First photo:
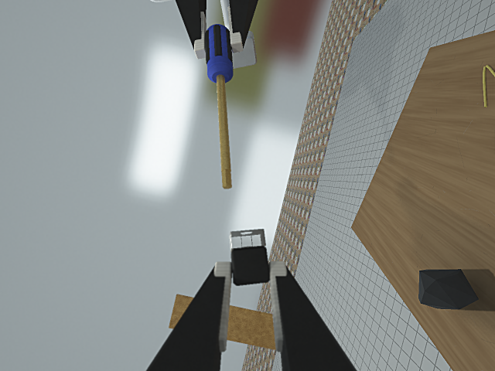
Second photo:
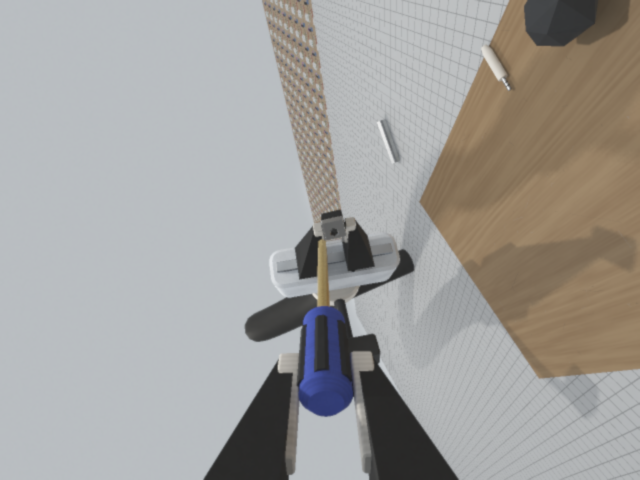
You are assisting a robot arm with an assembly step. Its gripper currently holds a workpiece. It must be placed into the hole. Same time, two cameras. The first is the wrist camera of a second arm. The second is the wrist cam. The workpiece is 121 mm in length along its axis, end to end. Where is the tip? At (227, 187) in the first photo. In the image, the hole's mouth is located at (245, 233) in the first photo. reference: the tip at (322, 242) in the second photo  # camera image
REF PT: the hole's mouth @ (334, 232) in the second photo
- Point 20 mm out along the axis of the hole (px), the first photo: (242, 195)
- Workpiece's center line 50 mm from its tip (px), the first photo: (222, 113)
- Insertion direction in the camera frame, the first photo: [0.10, 0.93, -0.35]
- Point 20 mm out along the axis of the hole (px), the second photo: (334, 244)
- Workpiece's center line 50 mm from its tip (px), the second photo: (323, 283)
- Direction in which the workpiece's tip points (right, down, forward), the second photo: [0.00, -0.40, 0.91]
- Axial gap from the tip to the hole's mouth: 27.3 mm
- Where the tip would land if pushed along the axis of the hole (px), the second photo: (322, 227)
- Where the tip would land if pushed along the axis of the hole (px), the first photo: (231, 236)
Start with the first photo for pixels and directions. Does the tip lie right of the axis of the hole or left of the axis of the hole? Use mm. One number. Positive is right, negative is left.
-7.6
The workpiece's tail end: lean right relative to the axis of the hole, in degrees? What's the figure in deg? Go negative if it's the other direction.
1
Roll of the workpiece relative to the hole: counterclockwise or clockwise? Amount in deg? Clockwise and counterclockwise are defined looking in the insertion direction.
Unclear from this view: somewhere between 40° clockwise and 7° clockwise. A closer look or another angle would help.
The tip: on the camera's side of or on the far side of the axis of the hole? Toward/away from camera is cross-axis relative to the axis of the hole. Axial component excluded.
Far side
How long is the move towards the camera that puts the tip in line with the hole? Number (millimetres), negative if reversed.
5.6
